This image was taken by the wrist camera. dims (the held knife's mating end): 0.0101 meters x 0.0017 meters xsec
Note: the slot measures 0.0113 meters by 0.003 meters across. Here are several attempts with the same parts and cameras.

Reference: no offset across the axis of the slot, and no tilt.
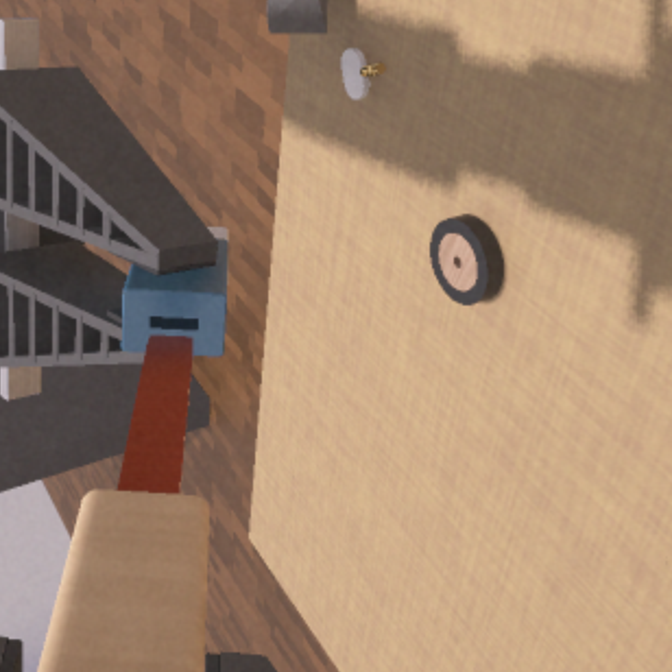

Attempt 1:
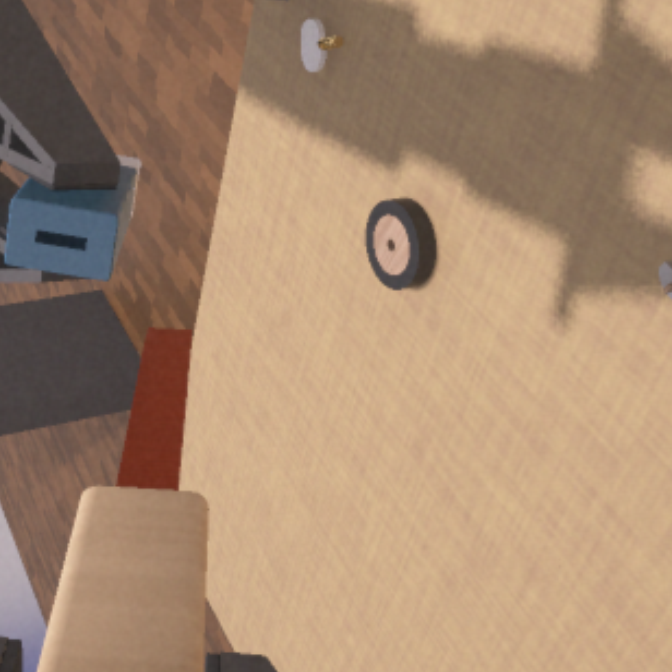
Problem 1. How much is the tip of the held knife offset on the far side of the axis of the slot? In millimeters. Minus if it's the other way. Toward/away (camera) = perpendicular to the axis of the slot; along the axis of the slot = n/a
+12
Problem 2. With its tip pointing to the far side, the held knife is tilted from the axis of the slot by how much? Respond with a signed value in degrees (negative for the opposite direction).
0
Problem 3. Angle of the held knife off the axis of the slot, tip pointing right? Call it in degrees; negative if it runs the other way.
0
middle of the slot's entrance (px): [60, 240]

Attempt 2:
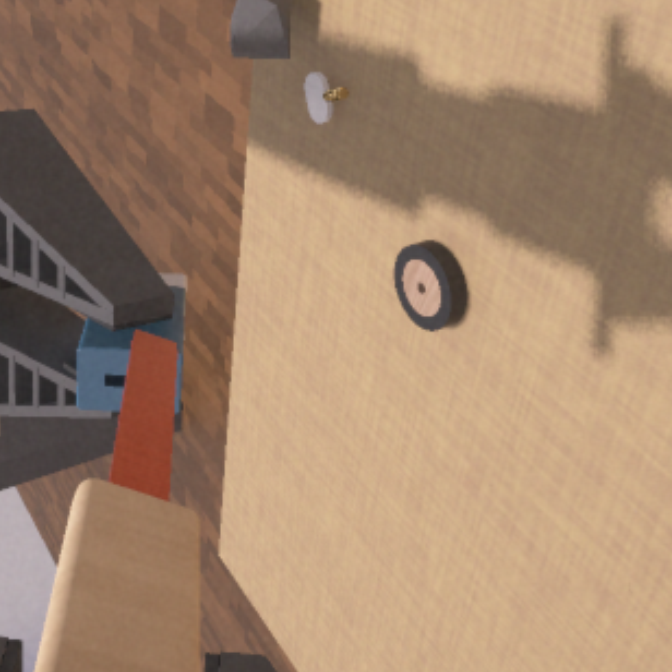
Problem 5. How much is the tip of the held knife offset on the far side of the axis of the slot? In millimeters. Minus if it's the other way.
-12
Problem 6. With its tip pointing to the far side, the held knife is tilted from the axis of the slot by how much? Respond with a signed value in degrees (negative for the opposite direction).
0
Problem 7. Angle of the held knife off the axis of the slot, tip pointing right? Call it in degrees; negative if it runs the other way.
0
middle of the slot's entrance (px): [129, 381]
